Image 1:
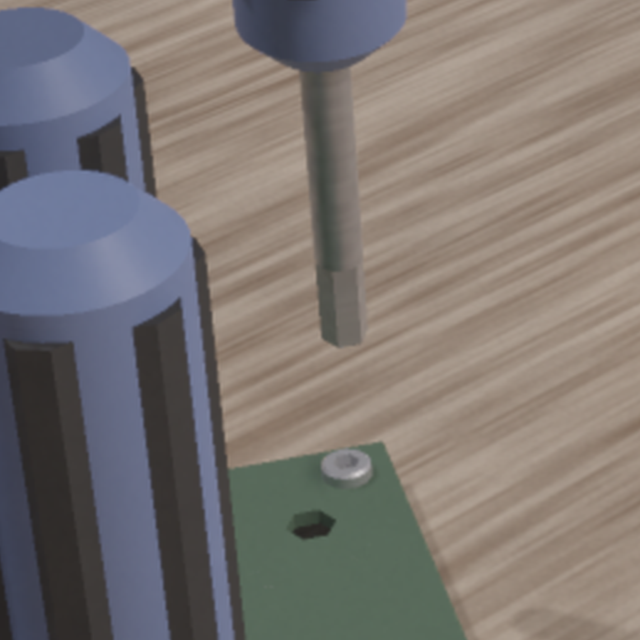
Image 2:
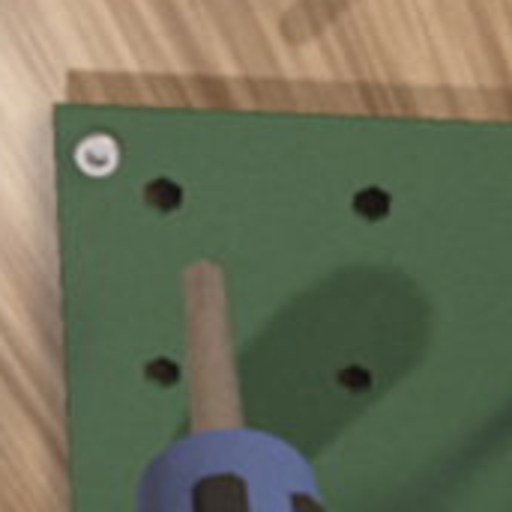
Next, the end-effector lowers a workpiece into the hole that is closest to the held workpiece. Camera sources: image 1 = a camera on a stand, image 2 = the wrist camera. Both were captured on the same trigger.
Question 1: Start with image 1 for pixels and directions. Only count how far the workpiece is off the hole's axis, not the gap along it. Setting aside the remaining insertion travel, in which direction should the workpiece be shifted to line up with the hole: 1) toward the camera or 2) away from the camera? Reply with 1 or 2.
2

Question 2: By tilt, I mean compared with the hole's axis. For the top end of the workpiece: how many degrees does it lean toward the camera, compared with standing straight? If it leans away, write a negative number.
+5.7°

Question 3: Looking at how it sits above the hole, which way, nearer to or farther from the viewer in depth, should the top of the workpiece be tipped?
Away from the viewer

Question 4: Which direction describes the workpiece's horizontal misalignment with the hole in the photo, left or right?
Right

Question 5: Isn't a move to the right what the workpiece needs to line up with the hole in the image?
No
